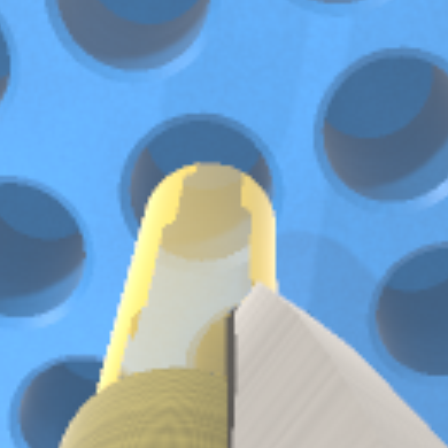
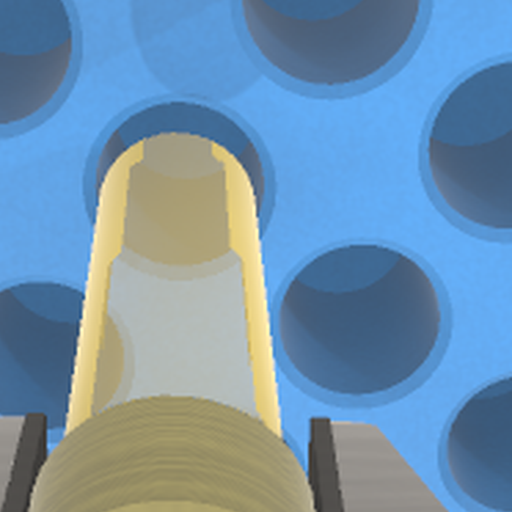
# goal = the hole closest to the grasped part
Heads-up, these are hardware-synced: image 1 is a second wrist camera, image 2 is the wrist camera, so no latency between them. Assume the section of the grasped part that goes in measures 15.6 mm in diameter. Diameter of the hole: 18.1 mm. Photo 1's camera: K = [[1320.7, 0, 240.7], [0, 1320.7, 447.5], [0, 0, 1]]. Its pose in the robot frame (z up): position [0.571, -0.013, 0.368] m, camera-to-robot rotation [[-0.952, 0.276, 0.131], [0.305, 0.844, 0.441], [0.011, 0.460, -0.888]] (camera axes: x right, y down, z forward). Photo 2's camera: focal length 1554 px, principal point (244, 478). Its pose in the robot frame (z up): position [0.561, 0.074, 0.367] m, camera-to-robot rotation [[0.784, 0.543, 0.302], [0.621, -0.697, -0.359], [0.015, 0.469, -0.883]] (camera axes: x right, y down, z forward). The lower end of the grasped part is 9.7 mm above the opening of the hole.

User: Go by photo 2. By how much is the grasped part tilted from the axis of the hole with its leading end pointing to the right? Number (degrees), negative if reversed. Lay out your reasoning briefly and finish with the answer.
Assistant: Leading end at (177, 205)
50 mm back along its center line: (173, 436)
If it were straight, that would be at (161, 422)
The difference has a component of 13.7 px to the right
At about 13.82 px/mm, that's 13.7 / 13.82 = 1.0 mm
Its tail end leans asin(1.0 / 50) = 1° that way, so its leading end points to the left
Answer: -1
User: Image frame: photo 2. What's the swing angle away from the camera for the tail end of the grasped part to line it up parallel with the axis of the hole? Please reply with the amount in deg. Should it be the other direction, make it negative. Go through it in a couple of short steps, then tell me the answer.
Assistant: Leading end at (177, 205)
50 mm back along its center line: (173, 436)
If it were straight, that would be at (161, 422)
The difference has a component of 12.6 px further from the camera
At about 12.39 px/mm, that's 12.6 / 12.39 = 1.0 mm
Its tail end leans asin(1.0 / 50) = 1° that way, so its leading end points nearer to the camera
Answer: -1
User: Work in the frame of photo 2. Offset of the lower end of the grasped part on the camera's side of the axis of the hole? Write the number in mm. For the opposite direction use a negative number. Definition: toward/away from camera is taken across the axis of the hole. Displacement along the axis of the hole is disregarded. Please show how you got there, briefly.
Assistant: Photo 2: leading end at (177, 205), hole at (179, 189)
Photo 1: leading end at (209, 225), hole at (201, 195)
Let g be the gap along the axis, d the offset away from photo 2's camera, and s the offset to the right in photo 2
s ≈ -0.1 mm
In photo 2 it looks 1.6 mm out along the axis: 0.3 g + 0.95 d = 1.6
In photo 1 it looks 3.4 mm out along the axis: 0.29 g - 0.55 d + 0.78 s = 3.4
Solving: g = 9.5 mm, d = -1.3 mm
Answer: 1.3
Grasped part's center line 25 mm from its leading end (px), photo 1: (200, 302)
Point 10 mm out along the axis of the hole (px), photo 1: (200, 220)
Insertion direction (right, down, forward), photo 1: [-0.01, -0.46, 0.89]
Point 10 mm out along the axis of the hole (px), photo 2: (177, 219)
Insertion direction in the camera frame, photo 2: [-0.02, -0.47, 0.88]
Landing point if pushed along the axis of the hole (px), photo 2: (179, 177)
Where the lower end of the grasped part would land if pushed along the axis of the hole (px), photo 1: (210, 201)
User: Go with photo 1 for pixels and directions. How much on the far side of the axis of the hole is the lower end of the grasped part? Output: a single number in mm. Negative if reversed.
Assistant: 0.7
